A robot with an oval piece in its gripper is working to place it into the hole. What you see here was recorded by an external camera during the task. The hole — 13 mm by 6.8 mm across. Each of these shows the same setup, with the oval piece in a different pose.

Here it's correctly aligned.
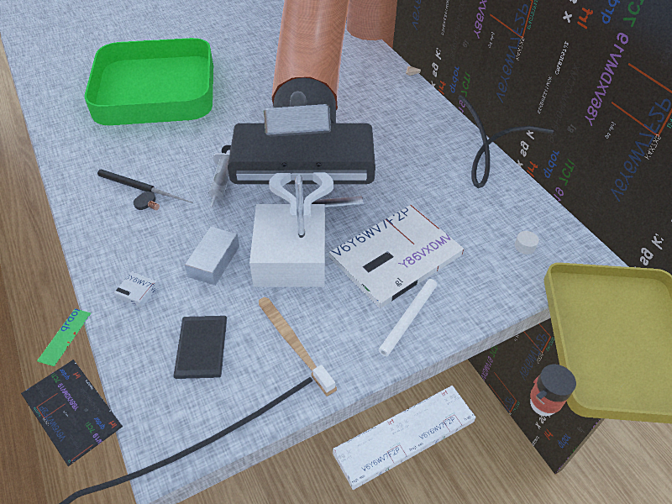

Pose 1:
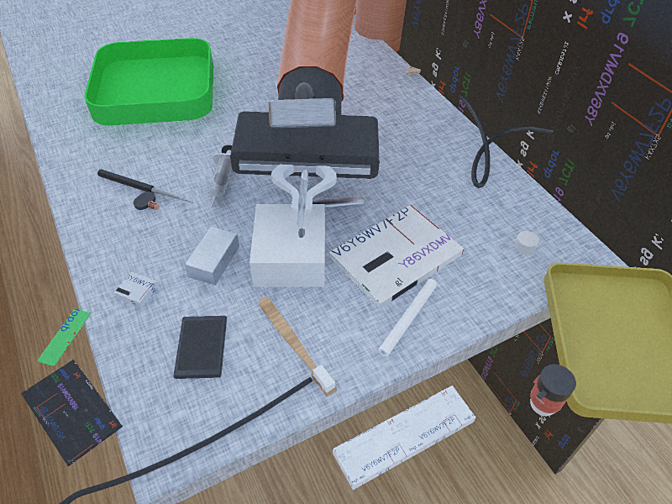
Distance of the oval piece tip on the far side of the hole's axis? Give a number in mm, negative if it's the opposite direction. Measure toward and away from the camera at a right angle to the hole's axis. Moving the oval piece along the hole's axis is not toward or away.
3.8
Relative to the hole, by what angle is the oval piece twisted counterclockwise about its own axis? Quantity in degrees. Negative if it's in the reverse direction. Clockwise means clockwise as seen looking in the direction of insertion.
-2
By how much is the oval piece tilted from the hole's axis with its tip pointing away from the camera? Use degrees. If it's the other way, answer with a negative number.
4
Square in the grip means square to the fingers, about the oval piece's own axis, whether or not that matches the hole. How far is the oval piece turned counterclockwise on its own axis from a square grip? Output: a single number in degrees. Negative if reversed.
0
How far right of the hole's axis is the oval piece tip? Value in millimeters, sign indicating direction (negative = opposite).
-0.7
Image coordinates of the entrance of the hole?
(301, 232)
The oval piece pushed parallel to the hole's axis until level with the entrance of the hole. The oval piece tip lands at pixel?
(300, 229)
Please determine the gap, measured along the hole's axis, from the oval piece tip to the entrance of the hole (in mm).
9.5 mm
